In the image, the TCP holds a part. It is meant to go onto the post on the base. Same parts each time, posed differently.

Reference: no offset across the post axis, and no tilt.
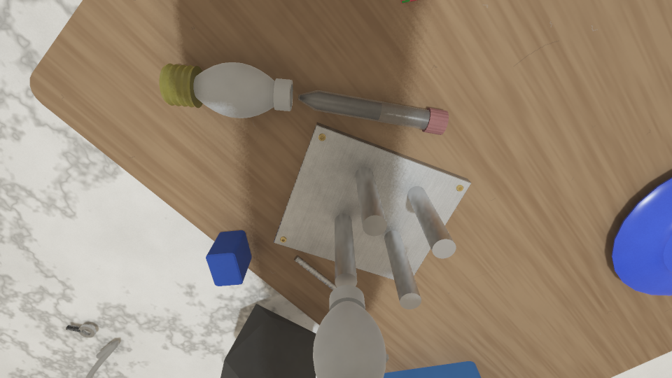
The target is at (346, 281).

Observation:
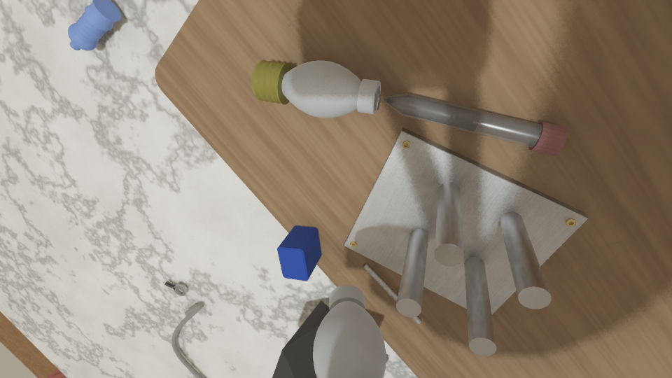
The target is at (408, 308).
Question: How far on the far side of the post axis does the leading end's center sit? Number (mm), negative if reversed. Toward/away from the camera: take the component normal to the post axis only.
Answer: +3.6
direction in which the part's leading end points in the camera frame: [0.00, -0.43, 0.90]

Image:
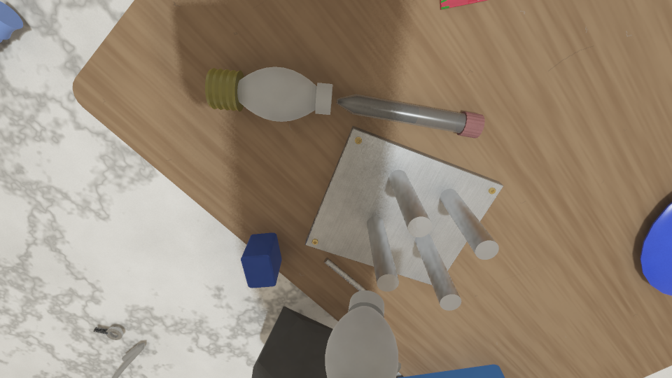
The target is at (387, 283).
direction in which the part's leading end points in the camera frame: [0.16, -0.37, 0.91]

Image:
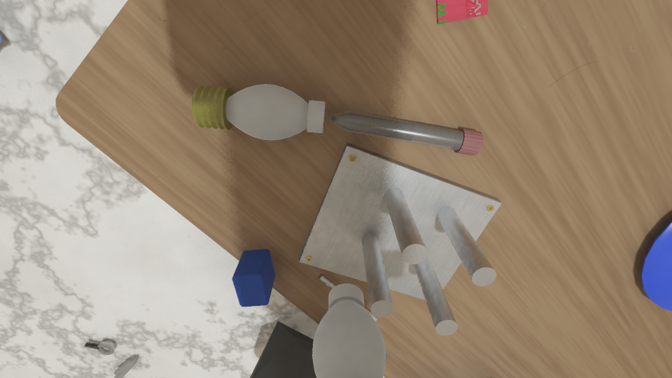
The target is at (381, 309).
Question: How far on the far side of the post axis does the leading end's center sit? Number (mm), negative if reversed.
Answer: -12.8
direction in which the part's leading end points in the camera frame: [-0.01, -0.44, 0.90]

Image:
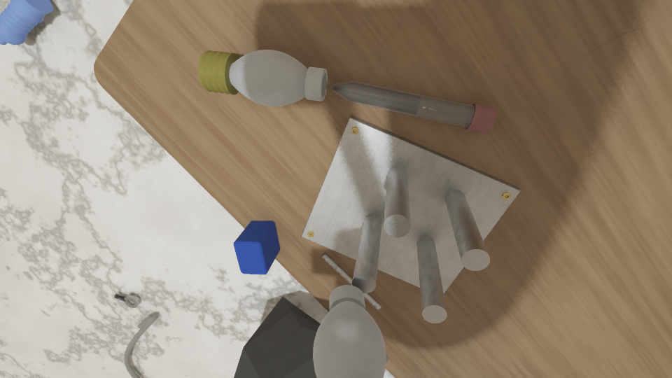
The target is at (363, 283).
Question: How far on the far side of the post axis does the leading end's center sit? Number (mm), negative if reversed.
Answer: +7.1
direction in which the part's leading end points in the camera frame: [0.00, -0.43, 0.90]

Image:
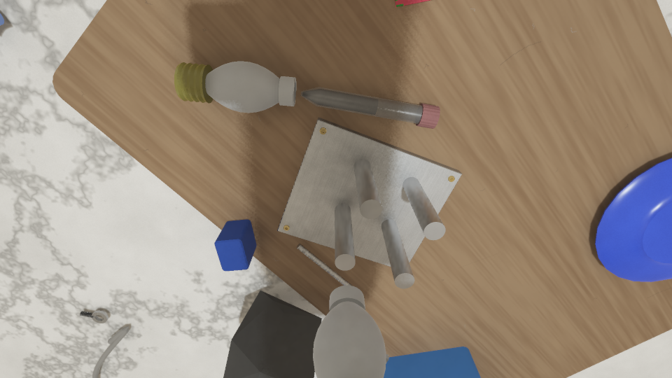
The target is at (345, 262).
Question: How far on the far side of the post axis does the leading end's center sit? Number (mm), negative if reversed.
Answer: -0.1
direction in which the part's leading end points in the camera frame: [0.00, -0.42, 0.91]

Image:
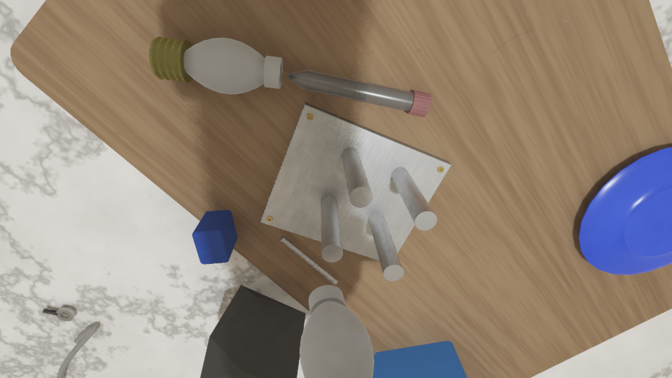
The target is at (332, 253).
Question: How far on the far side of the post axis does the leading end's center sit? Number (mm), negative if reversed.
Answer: +8.2
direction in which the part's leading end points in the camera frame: [-0.17, -0.43, 0.89]

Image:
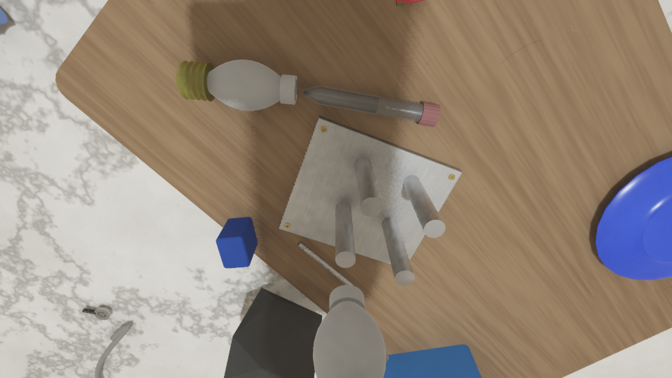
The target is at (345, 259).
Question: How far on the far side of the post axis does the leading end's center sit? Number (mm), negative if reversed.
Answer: +0.1
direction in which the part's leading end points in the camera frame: [0.00, -0.43, 0.90]
